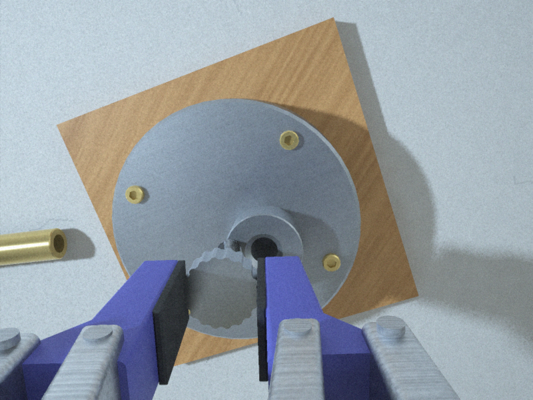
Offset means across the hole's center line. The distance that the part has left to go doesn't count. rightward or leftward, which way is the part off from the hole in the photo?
leftward
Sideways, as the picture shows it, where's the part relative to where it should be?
Too far left
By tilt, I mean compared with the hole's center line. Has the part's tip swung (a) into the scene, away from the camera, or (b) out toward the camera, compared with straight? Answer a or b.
a
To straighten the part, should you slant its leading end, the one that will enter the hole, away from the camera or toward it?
toward
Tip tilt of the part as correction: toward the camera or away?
As correction, the tip should be tilted 2° toward the camera.
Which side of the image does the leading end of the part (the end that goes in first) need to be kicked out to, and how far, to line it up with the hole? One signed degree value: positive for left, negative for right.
-4°
